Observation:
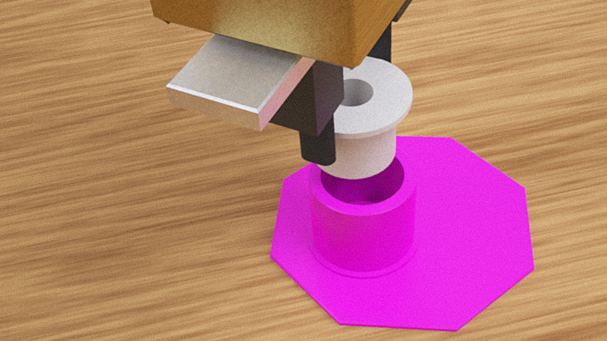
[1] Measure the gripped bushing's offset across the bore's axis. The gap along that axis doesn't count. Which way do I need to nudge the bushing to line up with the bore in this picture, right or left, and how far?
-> Right, 2.5 mm

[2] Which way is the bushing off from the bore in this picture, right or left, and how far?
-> Left, 2.5 mm

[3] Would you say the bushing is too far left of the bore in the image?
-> Yes

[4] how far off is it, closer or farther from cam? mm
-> farther, 3.6 mm
